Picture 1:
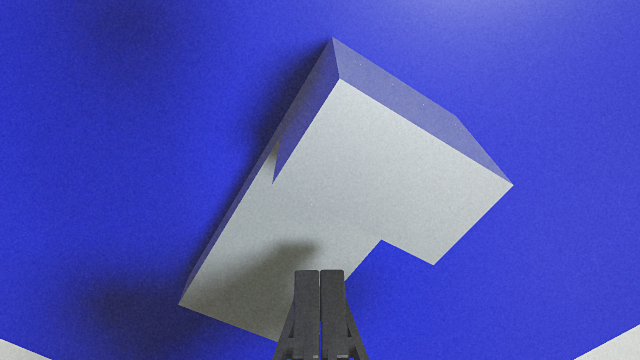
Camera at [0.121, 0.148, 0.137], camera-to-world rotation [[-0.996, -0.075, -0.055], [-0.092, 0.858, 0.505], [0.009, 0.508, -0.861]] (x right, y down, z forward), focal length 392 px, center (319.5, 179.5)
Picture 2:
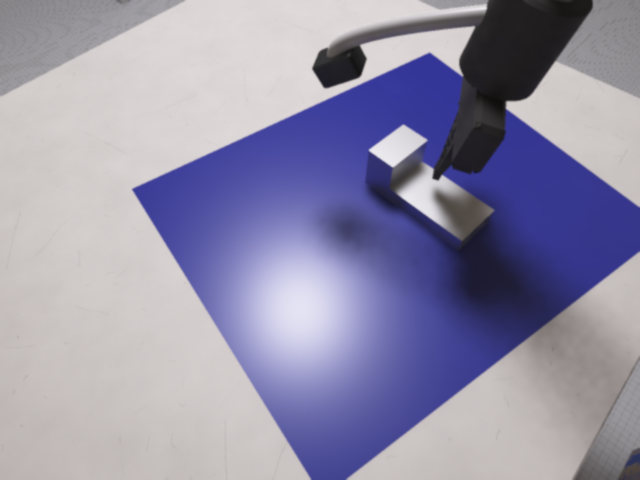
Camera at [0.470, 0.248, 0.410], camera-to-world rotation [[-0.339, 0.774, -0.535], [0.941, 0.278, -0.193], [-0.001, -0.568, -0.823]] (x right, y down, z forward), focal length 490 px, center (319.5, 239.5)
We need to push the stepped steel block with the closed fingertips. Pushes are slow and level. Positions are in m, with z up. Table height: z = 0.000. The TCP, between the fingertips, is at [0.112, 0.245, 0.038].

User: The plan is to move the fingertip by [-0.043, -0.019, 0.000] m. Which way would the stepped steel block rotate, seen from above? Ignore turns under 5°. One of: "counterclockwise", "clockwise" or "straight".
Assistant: straight

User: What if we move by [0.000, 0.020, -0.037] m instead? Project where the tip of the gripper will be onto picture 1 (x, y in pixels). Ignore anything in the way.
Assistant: [314, 249]

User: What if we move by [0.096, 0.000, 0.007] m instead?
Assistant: [18, 271]

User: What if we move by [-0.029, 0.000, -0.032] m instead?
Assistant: [388, 224]

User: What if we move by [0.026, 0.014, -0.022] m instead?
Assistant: [251, 257]
